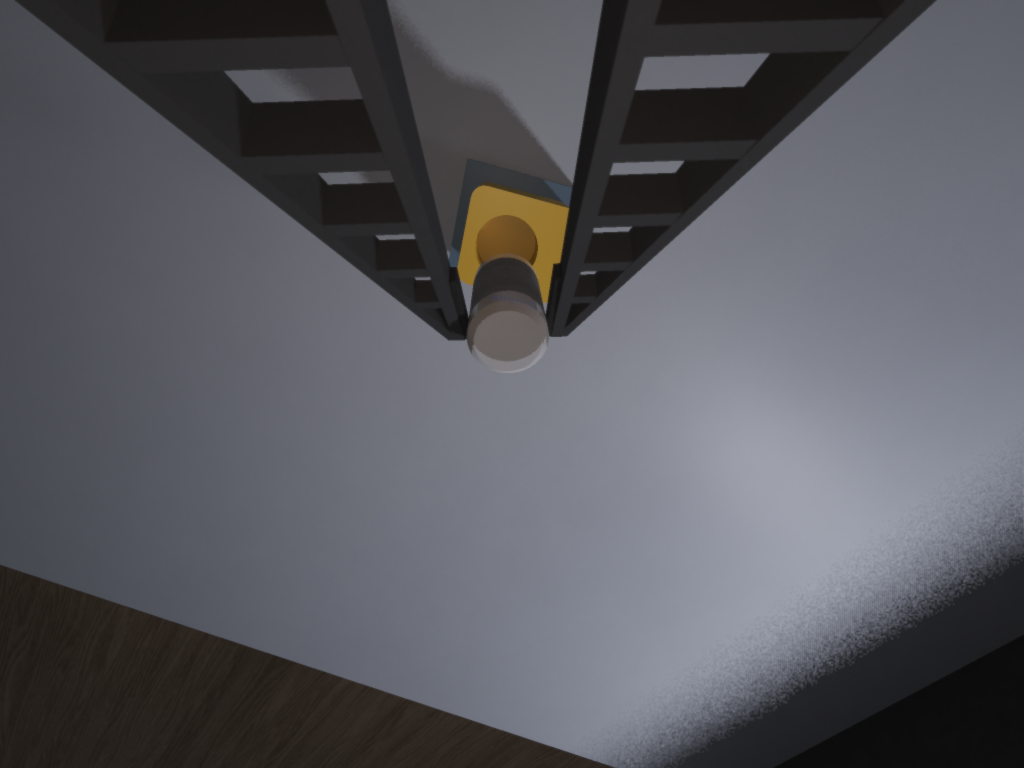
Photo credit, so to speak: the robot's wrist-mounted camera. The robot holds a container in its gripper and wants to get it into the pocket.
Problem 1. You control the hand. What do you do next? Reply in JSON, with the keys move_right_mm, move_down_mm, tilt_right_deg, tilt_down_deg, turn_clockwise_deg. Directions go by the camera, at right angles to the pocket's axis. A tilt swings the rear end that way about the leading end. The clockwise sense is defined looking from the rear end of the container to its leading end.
{"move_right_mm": 0.5, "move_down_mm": -6.9, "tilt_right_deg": 0, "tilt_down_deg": -8, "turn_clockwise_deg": 0}
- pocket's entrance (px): (506, 248)
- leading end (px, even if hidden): (505, 283)
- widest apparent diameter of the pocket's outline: 65 px
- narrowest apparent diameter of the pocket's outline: 63 px
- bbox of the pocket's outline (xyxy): [474, 215, 537, 280]
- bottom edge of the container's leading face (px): (506, 307)

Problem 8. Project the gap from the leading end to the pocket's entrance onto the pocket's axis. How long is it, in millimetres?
Hard to tell when looking along the axis: roughly 22 to 41 mm. A look from the side would help.
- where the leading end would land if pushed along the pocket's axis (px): (505, 265)
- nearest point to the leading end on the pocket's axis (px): (507, 263)
